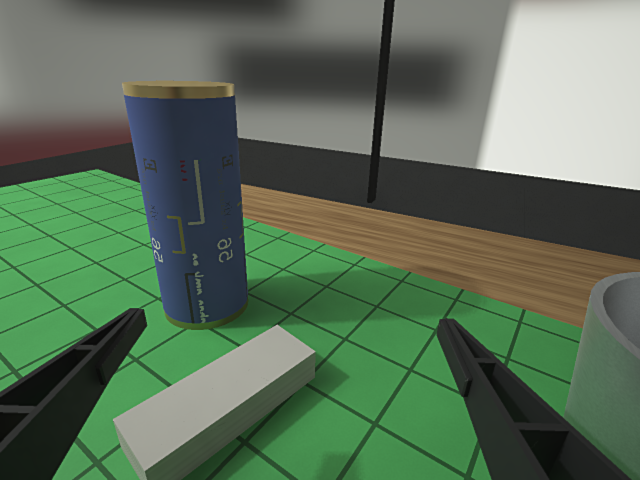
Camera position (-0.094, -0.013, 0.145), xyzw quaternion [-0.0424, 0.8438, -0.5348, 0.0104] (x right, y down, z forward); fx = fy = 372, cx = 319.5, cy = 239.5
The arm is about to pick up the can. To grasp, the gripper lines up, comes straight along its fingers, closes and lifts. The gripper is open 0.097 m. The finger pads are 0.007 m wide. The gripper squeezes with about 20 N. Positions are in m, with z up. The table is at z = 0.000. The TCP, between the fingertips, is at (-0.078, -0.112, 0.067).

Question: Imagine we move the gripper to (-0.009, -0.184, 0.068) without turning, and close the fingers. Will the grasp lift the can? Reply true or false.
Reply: false
